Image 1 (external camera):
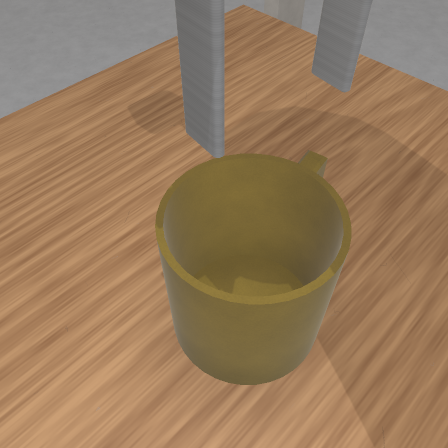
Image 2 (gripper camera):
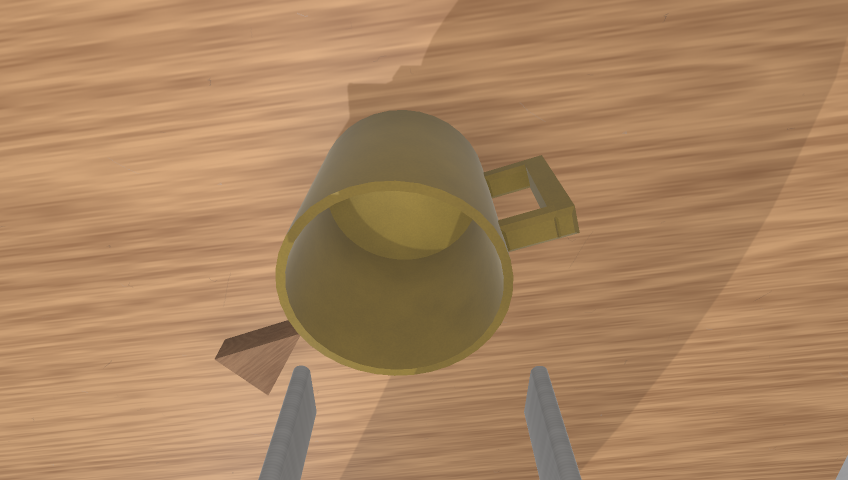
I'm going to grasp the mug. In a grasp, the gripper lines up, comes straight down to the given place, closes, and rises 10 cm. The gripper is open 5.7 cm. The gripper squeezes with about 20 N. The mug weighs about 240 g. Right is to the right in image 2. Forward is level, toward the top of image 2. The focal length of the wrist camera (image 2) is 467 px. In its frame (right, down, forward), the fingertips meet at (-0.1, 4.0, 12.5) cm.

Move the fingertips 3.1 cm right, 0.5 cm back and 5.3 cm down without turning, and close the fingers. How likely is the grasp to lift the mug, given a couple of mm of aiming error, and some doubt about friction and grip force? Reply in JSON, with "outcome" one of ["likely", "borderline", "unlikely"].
{"outcome": "borderline"}
